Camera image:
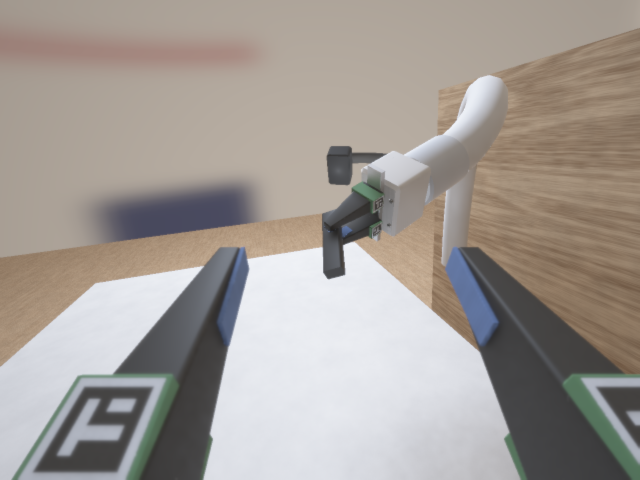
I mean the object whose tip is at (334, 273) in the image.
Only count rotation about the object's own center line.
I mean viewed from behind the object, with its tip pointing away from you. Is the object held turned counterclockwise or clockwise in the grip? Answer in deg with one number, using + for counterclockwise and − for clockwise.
-18

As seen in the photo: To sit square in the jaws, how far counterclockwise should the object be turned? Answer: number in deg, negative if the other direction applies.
-18

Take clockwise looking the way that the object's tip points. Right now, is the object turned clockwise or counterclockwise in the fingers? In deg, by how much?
18° clockwise
